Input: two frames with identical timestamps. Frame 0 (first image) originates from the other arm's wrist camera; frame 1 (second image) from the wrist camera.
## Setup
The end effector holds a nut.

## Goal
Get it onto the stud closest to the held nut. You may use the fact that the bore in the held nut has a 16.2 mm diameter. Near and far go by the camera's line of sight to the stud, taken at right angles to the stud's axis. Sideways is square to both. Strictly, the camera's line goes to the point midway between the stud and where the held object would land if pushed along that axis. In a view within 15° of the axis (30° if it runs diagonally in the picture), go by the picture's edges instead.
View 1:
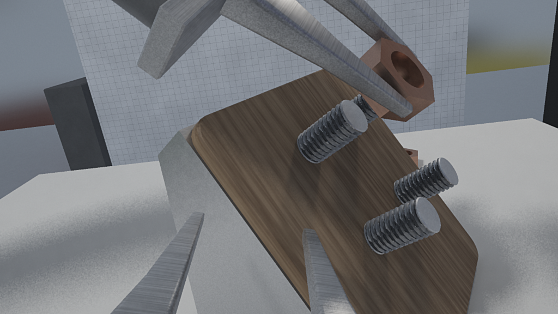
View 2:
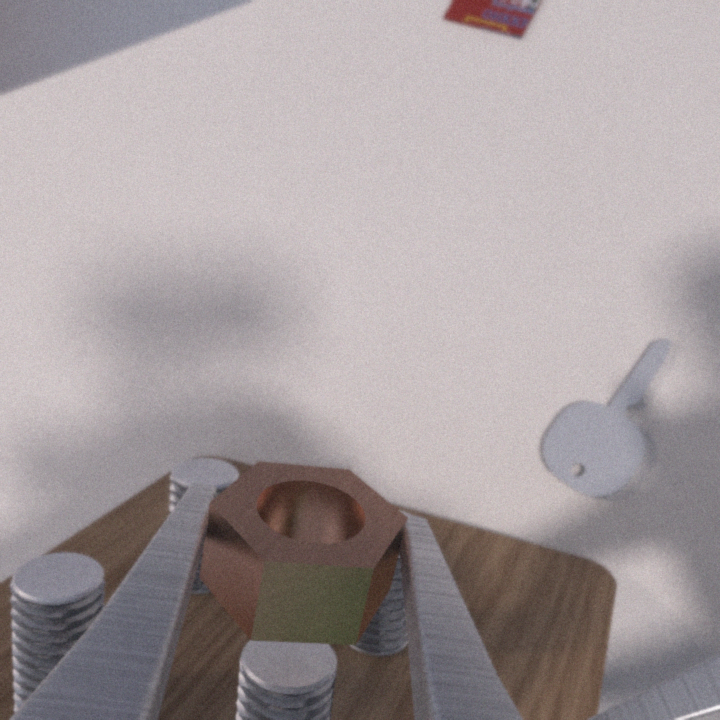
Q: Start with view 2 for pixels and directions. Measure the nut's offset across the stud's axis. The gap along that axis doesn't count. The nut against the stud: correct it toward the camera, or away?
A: away

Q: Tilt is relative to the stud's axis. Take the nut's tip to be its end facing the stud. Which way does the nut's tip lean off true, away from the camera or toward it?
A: Away

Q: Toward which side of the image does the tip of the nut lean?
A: Left

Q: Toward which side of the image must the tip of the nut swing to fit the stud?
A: Right
